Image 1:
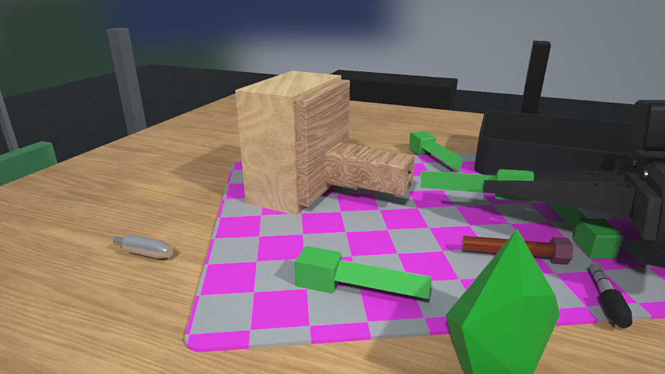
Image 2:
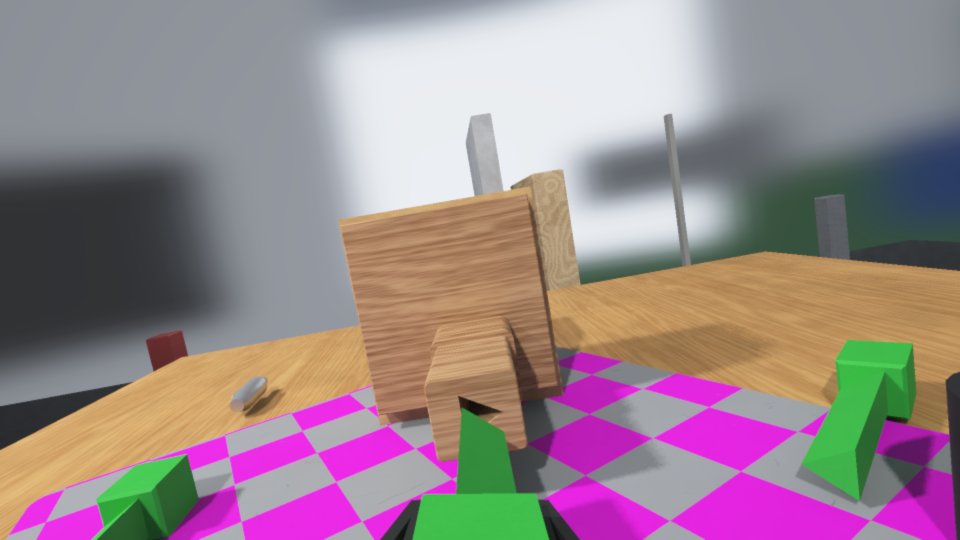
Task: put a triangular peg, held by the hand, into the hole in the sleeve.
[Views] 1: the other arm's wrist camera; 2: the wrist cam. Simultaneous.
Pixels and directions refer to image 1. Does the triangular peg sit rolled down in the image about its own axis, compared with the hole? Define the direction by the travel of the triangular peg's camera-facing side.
no
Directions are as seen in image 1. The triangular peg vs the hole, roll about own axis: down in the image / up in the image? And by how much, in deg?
up, 10 deg
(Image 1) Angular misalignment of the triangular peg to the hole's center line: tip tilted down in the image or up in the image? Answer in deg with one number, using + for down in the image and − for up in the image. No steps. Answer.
6
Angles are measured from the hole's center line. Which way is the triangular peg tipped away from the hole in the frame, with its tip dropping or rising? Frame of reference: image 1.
dropping
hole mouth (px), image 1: (408, 176)
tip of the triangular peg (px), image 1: (421, 178)
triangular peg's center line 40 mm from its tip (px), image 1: (477, 182)
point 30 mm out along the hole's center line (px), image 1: (448, 183)
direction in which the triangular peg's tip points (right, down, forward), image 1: [-0.92, -0.08, 0.40]
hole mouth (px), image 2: (475, 416)
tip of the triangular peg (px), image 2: (476, 431)
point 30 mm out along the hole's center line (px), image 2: (474, 471)
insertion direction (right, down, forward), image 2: [0.00, -0.11, 0.99]
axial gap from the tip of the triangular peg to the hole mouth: 10.1 mm
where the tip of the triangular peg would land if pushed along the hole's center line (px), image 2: (476, 416)
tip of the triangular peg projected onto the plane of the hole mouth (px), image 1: (409, 176)
